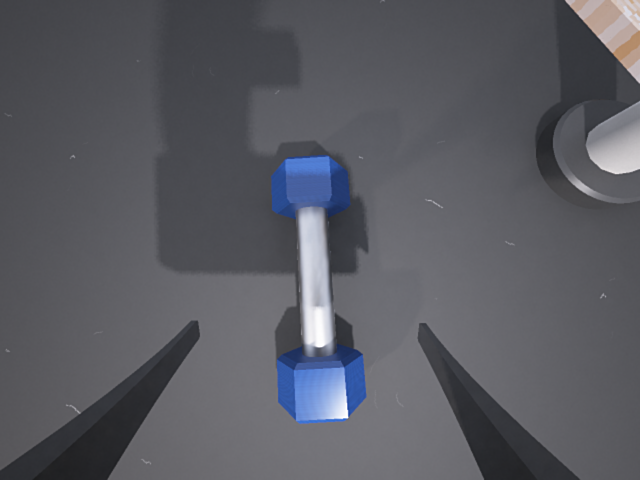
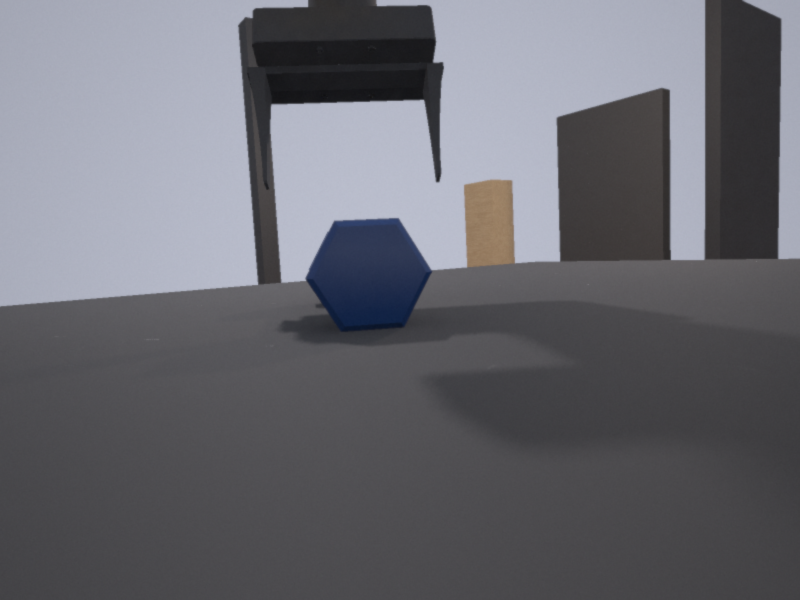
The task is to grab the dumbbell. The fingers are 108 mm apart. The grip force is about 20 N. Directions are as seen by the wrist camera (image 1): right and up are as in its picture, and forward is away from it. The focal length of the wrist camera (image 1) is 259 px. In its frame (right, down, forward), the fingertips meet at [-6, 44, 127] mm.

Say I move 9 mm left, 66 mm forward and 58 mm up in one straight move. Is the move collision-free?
Yes.

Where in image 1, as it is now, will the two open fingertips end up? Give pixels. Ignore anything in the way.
[228, 221] and [372, 222]

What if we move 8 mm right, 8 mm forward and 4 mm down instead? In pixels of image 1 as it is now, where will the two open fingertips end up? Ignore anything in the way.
[221, 330] and [428, 333]

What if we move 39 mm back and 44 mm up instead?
[146, 238] and [462, 240]

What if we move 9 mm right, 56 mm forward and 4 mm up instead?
[248, 295] and [400, 297]

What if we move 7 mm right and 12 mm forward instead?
[222, 320] and [423, 322]
